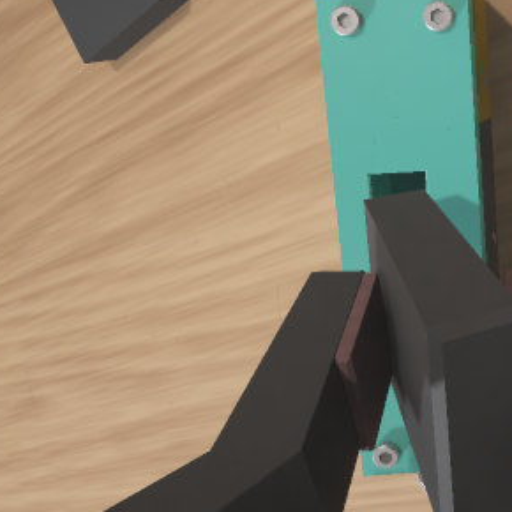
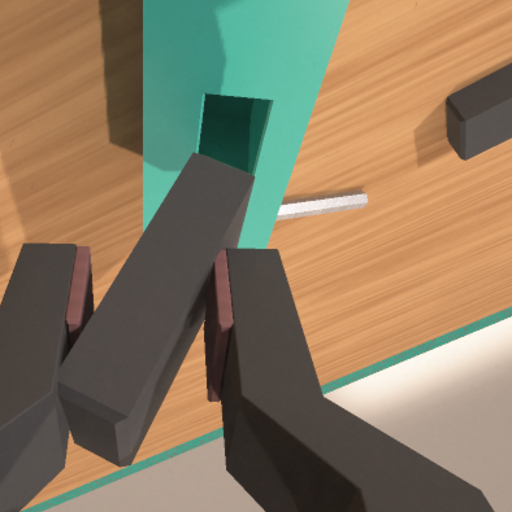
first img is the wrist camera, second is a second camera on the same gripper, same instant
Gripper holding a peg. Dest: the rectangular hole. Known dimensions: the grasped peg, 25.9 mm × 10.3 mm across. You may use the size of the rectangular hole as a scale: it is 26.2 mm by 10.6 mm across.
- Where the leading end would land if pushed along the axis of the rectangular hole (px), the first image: (408, 233)
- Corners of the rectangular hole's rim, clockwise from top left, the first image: (369, 174), (425, 171), (434, 296), (380, 300)
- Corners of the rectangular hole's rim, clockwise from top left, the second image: (205, 95), (270, 101), (247, 194), (193, 189)
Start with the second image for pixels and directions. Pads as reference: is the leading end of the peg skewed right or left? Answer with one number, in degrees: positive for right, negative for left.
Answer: 25.7
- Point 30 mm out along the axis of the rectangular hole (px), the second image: (220, 300)
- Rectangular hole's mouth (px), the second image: (228, 150)
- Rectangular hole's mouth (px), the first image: (402, 237)
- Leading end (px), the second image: (217, 207)
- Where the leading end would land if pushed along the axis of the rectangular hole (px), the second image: (221, 152)
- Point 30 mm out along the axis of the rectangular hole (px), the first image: (372, 323)
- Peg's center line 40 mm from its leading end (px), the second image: (102, 416)
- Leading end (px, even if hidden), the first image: (398, 261)
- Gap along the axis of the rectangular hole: 12 mm
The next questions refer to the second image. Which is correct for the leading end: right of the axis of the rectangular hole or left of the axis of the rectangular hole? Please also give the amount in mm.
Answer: Left, 1 mm
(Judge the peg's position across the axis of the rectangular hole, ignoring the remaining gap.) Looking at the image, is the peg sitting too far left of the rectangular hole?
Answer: Yes
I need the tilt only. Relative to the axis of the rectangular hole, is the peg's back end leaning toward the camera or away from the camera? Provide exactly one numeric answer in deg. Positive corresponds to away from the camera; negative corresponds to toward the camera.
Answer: -2.6
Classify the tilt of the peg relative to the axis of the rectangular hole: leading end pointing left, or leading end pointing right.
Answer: Right
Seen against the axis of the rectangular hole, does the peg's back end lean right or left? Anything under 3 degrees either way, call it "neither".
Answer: Left
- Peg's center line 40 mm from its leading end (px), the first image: (475, 412)
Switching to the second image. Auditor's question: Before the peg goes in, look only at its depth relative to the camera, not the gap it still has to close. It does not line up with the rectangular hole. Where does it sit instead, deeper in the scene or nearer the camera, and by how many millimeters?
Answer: Deeper in the scene, 1 mm
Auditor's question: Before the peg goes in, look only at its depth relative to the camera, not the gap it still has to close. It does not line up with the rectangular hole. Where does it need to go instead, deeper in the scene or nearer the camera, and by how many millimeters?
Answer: Nearer the camera, 1 mm
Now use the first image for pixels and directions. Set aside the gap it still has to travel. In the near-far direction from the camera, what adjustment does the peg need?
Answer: Move it farther from the camera.
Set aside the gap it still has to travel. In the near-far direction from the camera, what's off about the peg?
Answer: It's too near the camera.
